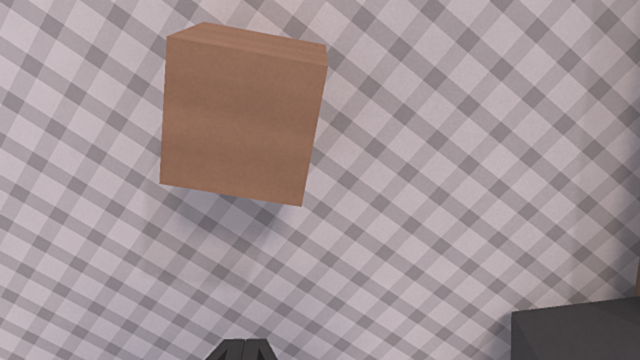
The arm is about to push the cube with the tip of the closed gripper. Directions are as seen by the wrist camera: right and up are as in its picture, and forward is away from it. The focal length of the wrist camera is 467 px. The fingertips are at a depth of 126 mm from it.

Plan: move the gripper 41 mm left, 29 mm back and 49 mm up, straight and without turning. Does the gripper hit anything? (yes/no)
no

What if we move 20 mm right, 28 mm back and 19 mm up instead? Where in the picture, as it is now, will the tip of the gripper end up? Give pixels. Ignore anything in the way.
(322, 305)
